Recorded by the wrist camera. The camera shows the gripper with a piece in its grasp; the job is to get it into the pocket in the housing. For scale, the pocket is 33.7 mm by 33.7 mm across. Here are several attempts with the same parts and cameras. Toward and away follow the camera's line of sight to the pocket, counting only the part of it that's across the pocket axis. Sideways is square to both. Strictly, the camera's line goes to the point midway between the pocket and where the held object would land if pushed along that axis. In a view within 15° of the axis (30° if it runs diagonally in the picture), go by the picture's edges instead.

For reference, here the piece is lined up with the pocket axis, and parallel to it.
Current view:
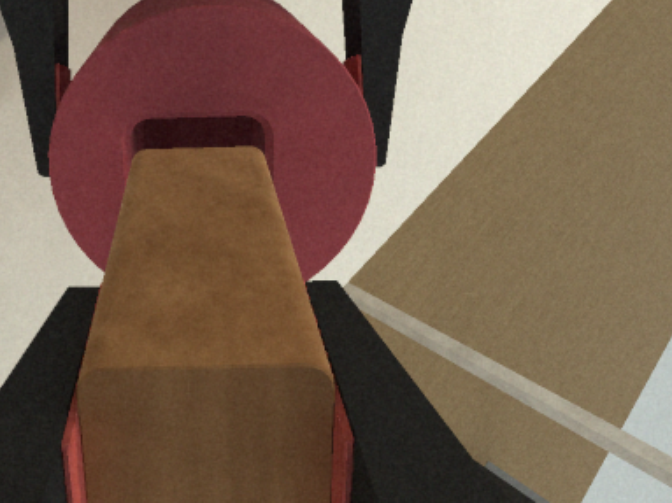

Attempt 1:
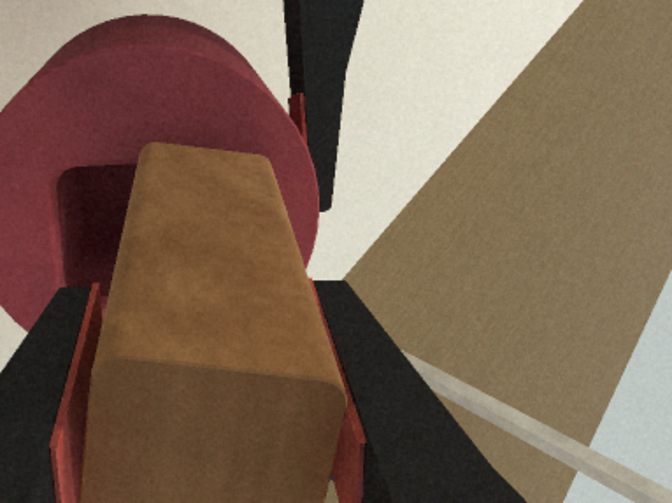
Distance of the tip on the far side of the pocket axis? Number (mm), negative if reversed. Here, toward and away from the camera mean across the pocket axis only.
-6.8

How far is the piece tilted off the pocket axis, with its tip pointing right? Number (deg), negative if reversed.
3

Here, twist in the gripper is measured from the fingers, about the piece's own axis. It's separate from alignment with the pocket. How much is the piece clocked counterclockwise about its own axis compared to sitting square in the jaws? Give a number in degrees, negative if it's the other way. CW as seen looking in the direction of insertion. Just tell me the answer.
-9
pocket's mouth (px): (131, 234)
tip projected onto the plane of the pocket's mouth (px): (198, 205)

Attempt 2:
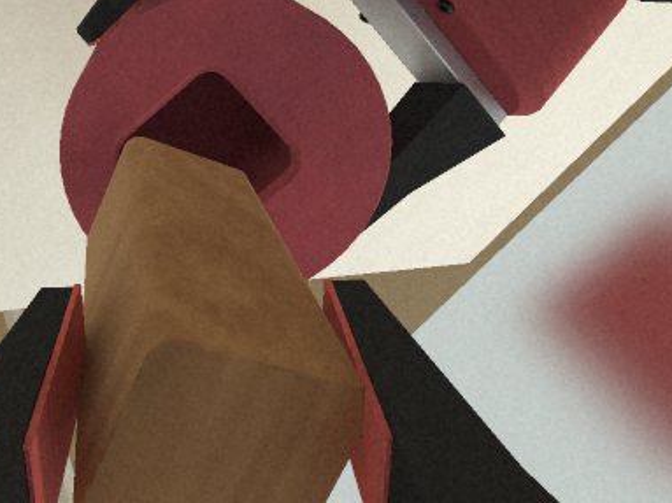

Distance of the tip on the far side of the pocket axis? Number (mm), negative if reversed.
7.0

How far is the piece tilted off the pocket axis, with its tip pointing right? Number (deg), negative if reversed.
-5

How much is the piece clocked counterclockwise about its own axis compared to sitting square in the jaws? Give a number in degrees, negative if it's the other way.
-24
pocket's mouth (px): (206, 158)
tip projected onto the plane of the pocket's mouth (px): (166, 189)

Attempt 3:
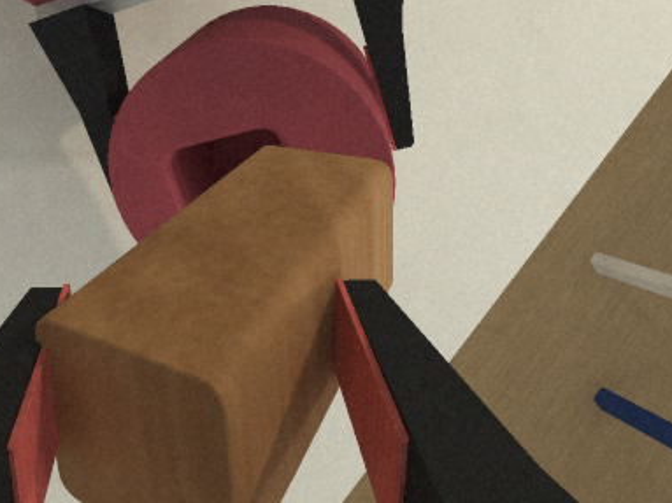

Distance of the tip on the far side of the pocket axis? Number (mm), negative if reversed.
-18.5

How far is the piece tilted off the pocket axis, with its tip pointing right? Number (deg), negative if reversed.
18

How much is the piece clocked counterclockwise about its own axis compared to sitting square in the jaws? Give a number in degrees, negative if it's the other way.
4
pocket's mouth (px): (236, 194)
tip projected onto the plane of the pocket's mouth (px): (327, 156)

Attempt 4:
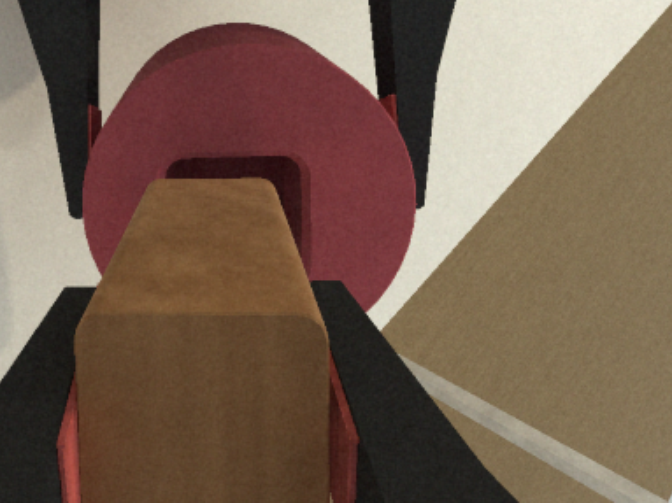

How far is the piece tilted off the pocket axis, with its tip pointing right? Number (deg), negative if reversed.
1

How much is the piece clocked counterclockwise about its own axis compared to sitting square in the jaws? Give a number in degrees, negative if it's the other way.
-1
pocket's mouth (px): (234, 224)
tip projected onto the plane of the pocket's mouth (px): (210, 224)

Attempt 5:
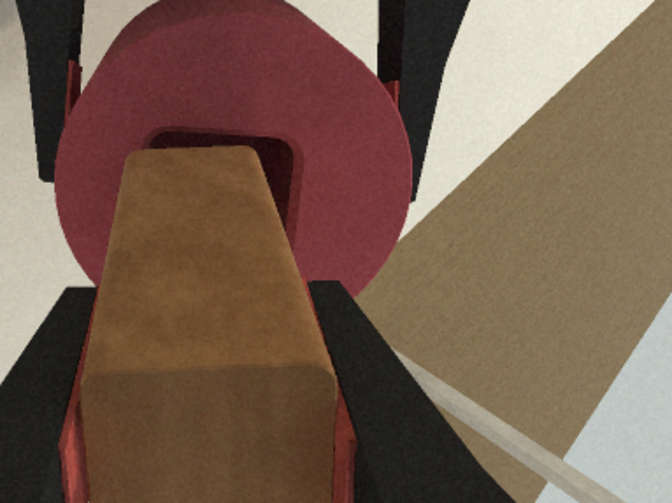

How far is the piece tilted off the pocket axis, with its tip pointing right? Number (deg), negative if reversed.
-1

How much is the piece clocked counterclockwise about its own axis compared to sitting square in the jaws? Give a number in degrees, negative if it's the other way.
0
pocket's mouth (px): (217, 205)
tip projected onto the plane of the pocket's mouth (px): (193, 207)

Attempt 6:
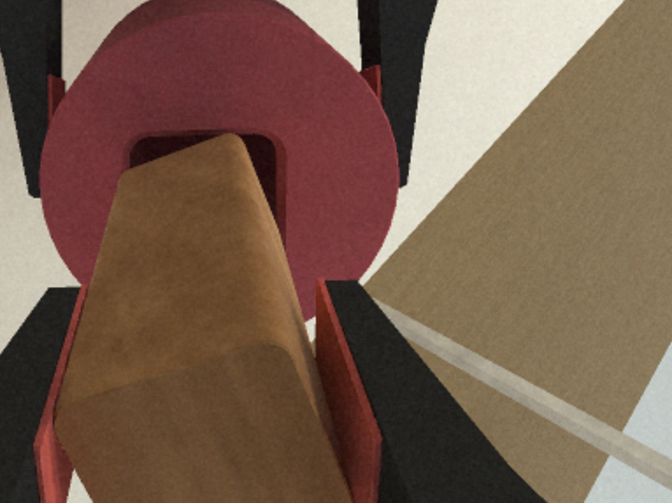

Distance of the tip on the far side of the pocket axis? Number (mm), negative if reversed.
0.3

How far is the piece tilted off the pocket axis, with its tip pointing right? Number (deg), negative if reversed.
0

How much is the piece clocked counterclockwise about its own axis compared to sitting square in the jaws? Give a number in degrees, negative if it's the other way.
20
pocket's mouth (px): (204, 206)
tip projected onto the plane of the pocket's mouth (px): (199, 208)

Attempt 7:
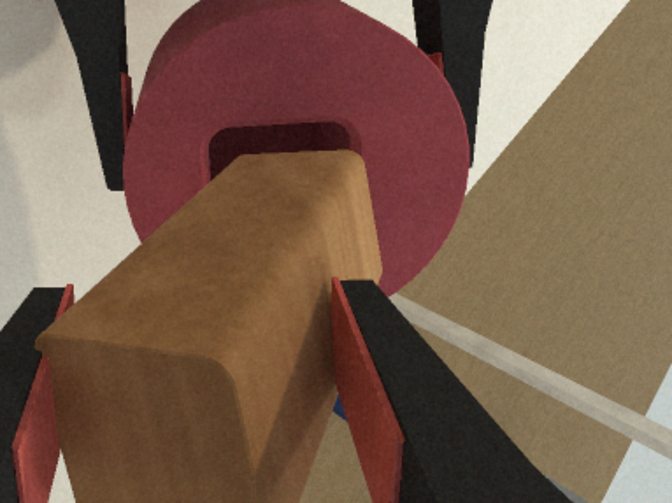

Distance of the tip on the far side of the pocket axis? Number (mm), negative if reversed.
1.5

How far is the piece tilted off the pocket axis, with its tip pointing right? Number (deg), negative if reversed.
25

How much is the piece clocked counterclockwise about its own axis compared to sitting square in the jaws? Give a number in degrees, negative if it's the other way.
11
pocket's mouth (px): (281, 193)
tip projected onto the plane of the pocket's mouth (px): (297, 194)
